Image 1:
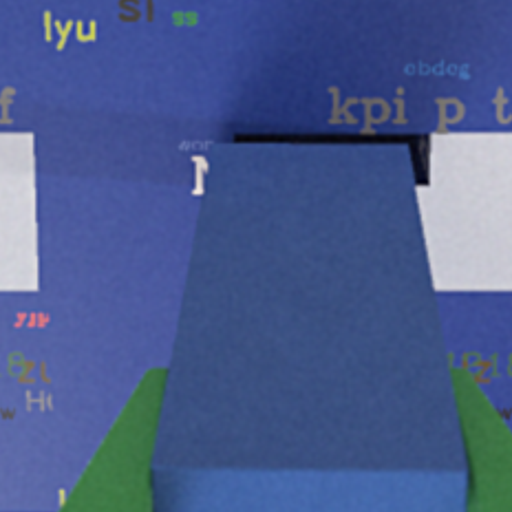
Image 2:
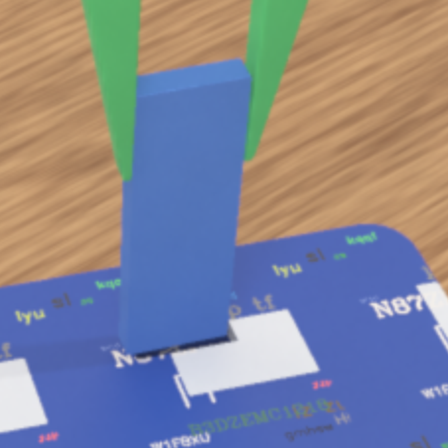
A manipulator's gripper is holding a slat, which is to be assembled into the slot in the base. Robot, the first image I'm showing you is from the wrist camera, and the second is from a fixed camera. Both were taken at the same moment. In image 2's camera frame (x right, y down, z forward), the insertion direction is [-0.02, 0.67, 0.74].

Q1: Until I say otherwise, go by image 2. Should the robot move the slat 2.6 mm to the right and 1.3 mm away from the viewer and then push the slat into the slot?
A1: Yes. It's already straight, so go ahead.
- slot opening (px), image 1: (332, 160)
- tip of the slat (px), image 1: (309, 168)
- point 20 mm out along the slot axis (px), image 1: (338, 220)
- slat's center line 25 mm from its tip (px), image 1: (309, 251)
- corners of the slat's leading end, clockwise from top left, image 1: (211, 142), (408, 144), (407, 194), (212, 192)
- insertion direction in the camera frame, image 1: [0.00, -0.20, 0.98]
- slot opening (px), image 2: (183, 340)
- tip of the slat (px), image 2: (172, 336)
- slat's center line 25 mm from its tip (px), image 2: (177, 255)
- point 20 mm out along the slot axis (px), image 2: (189, 275)
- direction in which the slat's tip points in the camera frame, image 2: [0.00, 0.65, 0.76]
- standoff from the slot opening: 2.2 mm
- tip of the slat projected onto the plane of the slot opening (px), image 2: (172, 343)
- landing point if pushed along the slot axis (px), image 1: (309, 162)
